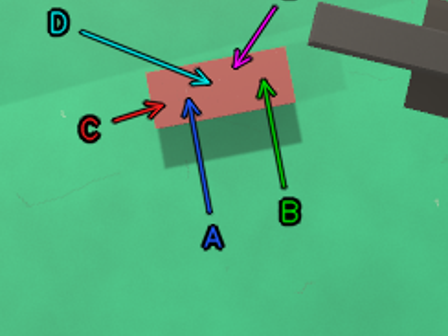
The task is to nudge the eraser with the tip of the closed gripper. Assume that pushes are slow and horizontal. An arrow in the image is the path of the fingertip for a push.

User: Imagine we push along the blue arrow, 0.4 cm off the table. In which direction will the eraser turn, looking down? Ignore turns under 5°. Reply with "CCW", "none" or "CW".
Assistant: CW
